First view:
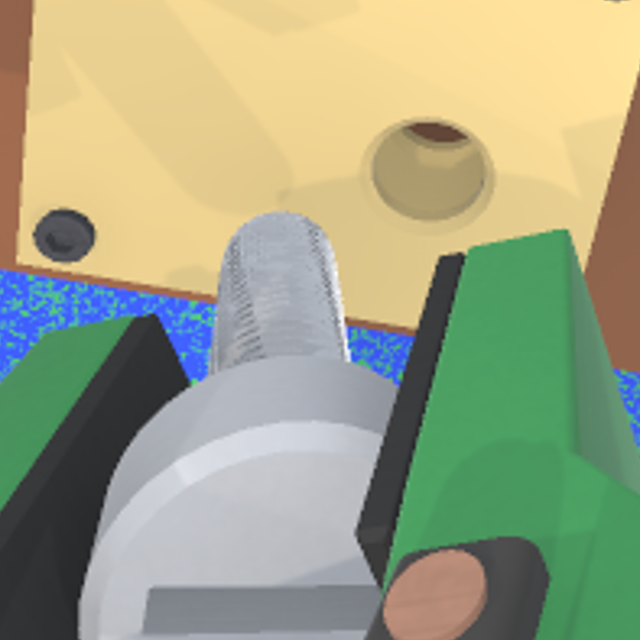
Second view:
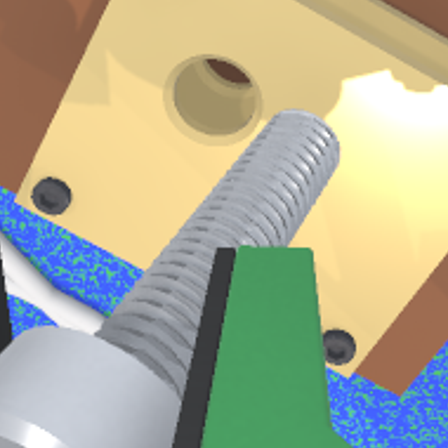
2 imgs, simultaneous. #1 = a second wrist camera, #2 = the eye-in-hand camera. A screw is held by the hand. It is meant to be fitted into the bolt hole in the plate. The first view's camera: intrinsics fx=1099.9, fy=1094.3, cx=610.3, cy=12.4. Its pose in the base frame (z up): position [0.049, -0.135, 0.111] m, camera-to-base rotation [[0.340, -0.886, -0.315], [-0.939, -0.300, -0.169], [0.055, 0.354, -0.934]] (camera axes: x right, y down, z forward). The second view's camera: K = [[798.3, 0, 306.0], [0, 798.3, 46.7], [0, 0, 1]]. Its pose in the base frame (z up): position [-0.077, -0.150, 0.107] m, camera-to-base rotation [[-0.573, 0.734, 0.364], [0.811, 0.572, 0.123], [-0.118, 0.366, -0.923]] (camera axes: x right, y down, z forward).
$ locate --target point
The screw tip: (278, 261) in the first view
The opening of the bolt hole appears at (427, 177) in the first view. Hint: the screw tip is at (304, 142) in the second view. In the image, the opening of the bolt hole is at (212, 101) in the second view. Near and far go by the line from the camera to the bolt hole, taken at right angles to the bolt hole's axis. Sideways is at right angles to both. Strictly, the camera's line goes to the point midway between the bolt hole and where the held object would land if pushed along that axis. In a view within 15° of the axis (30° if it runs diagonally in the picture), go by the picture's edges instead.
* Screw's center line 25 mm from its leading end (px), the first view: (280, 363)
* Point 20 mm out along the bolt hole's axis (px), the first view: (407, 275)
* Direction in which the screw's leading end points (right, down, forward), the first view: [-0.29, -0.15, 0.95]
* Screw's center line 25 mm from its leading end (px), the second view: (220, 259)
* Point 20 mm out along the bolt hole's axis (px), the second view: (178, 165)
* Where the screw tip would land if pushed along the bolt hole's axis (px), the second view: (312, 109)
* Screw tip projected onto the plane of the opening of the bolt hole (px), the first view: (299, 209)

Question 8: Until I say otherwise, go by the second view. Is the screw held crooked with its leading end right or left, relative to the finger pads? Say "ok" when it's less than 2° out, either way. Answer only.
Right

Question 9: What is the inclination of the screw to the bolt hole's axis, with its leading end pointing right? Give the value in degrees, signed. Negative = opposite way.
13

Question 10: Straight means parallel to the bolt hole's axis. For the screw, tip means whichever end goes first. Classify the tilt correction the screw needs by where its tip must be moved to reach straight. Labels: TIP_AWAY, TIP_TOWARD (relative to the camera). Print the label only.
TIP_AWAY

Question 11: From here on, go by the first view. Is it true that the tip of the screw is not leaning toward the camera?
Yes

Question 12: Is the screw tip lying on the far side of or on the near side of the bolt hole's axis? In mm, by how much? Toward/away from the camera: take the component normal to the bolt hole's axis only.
Far side, 9 mm

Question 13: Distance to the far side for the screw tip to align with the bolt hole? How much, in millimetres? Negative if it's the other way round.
-9
